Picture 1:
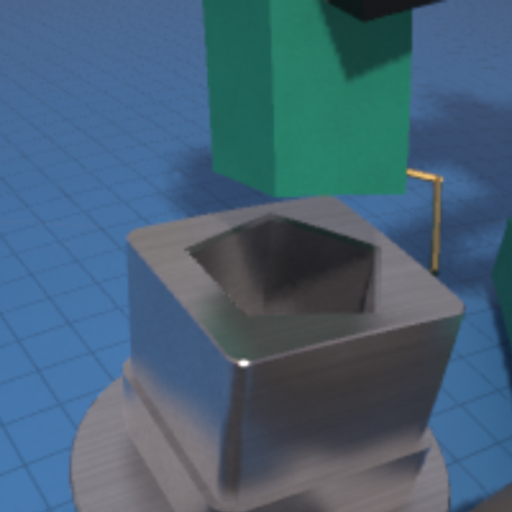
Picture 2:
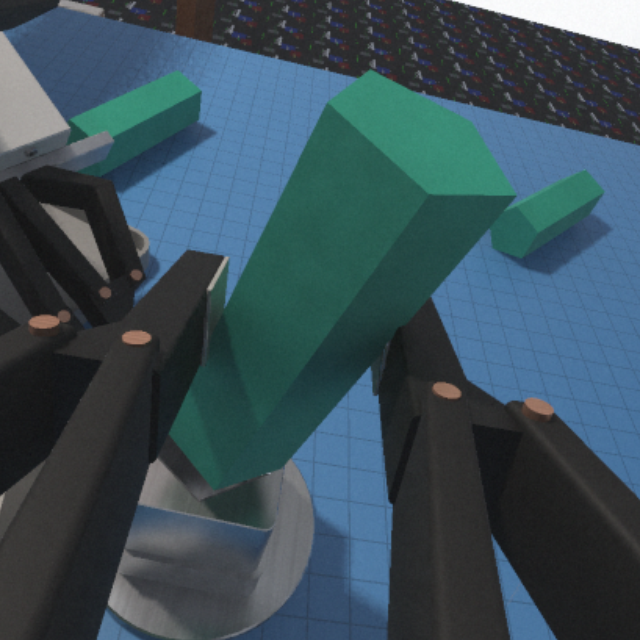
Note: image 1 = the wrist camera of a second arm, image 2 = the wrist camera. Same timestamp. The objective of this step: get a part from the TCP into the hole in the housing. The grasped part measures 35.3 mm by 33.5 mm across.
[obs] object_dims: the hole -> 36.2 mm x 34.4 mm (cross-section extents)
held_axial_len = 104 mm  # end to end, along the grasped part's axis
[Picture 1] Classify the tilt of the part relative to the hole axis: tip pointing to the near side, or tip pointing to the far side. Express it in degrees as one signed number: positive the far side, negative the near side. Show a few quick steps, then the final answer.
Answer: If it were straight, the part would be seen about 66° from end-on
It's seen about 76° from end-on
Its back end leans 76 - 66 = 10° to the far side, so its tip points to the near side
Answer: -10

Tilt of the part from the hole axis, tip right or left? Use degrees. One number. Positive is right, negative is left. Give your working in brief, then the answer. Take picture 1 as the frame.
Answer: Tip at (317, 173)
30 mm back along its center line: (315, 9)
If it were straight, that would be at (336, 14)
The difference has a component of 21.6 px left
At about 6.28 px/mm, that's 21.6 / 6.28 = 3.4 mm
Its back end leans asin(3.4 / 30) = 7° that way, so its tip points right
Answer: +7

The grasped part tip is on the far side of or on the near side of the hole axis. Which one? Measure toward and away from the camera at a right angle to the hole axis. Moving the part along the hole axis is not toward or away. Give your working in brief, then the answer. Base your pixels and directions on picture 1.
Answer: Picture 1: tip at (317, 173), hole at (293, 263)
Picture 2: tip at (228, 432), hole at (214, 443)
Let g be the gap along the axis, d the offset away from picture 1's camera, and s the offset to the right in picture 1
s ≈ 2.2 mm
In picture 1 it looks 17.1 mm out along the axis: 0.86 g + 0.51 d = 17.1
In picture 2 it looks 3.7 mm out along the axis: 0.52 g - 0.53 d - 0.67 s = 3.7
Solving: g = 16.2 mm, d = 6.2 mm
Answer: Far side

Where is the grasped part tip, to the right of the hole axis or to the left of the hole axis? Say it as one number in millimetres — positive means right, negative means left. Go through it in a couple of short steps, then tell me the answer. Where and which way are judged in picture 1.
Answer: Tip at (317, 173), hole at (293, 263)
Gap along the axis ≈ 16.2 mm
Pushed straight in, it lands at (306, 248)
Its miss has a component of 11.7 px right
Scale that way ≈ 5.41 px/mm
Offset = 11.7 / 5.41 = 2.2 mm
Answer: +2.2
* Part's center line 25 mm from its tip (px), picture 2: (259, 386)
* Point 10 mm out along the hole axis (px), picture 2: (217, 426)
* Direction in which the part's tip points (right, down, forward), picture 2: [-0.40, 0.62, 0.68]
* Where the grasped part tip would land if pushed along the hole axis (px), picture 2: (222, 460)
